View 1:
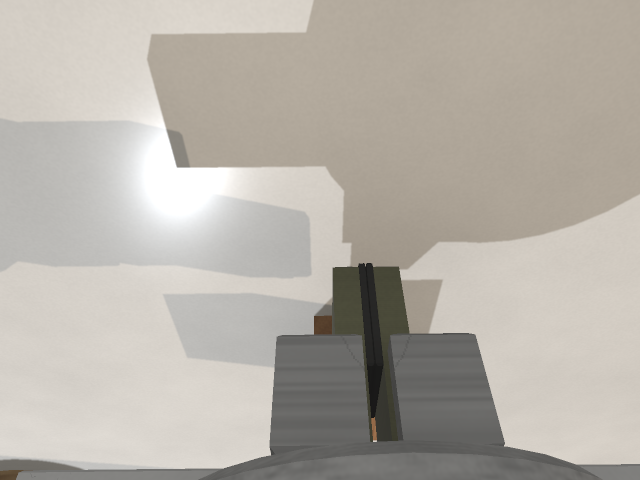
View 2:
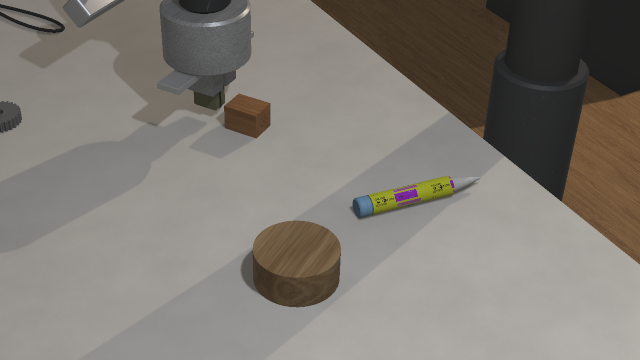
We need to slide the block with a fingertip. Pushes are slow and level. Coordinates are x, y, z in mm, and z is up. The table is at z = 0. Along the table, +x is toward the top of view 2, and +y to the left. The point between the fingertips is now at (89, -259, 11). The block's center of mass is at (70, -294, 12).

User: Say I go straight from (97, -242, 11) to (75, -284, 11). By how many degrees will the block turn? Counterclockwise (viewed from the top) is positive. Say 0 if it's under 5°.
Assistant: 0
